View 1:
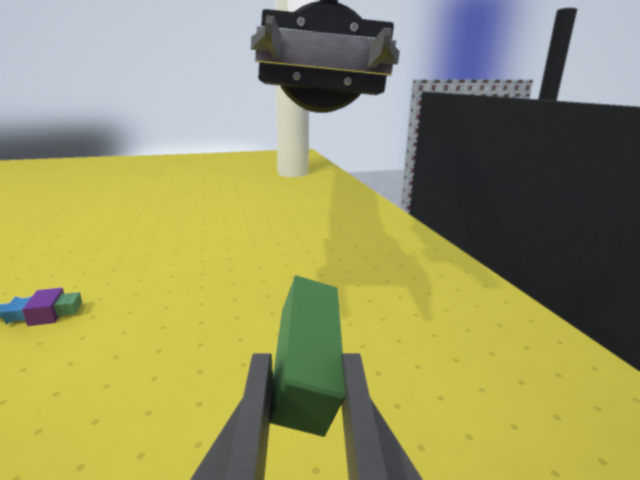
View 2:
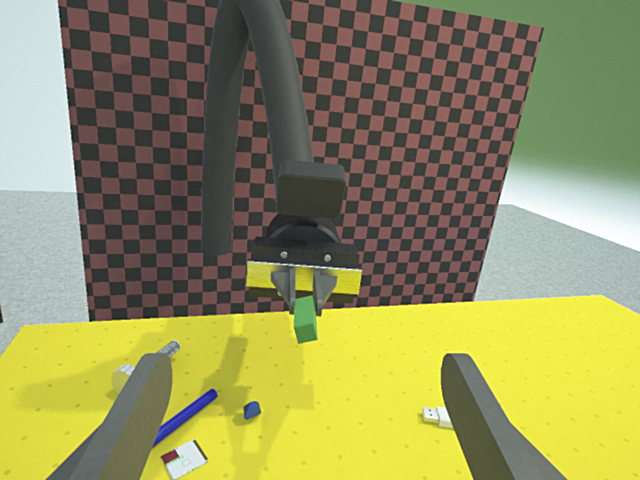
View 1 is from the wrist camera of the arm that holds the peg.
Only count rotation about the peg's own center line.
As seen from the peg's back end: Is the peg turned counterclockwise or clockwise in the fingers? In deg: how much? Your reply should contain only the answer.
18 degrees clockwise
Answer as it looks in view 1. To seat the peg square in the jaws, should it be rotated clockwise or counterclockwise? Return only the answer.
Counterclockwise
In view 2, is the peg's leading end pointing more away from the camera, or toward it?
Toward
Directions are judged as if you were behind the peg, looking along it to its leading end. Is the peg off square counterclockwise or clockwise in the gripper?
Clockwise
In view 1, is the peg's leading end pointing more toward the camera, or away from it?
Away
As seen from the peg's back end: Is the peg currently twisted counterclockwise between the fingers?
No
